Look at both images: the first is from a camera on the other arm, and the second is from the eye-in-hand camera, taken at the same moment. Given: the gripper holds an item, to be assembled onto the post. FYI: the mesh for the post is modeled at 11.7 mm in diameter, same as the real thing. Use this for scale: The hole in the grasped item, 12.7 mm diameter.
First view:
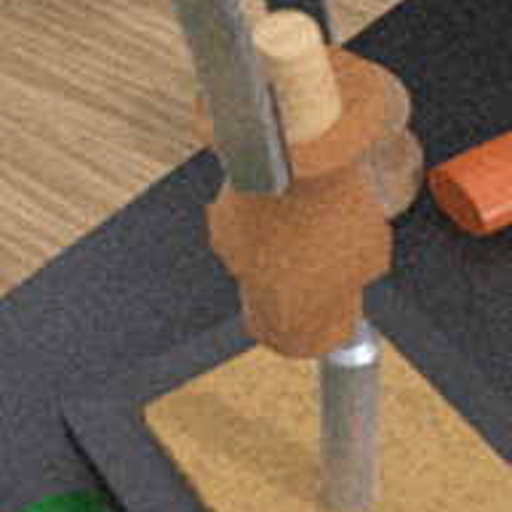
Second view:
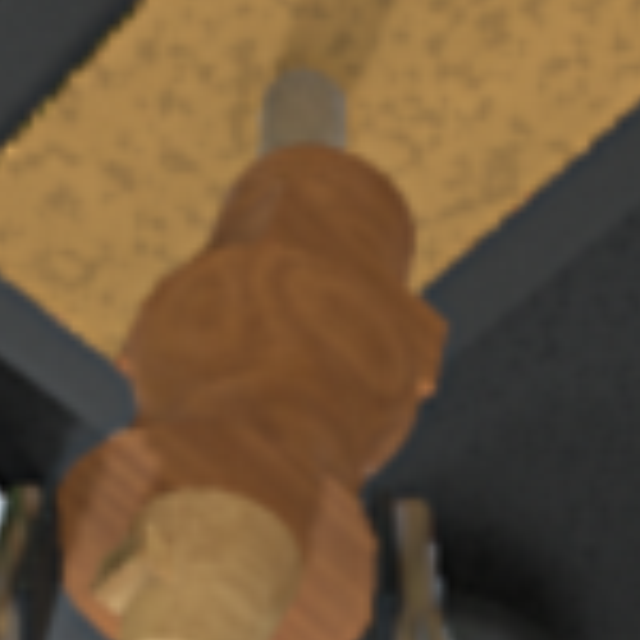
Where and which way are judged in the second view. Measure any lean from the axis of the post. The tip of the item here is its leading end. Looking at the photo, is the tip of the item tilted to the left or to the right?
To the right.
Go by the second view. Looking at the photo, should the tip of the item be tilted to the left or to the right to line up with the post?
To the left.
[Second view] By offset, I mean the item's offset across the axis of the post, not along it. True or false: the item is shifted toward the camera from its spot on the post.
True
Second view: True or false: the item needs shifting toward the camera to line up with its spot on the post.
False
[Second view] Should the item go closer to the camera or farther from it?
Farther
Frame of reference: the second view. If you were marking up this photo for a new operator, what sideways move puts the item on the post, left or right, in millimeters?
Left, 2.4 mm
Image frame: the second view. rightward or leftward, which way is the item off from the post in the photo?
rightward
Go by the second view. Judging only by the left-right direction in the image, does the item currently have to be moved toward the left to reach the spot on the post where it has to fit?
Yes
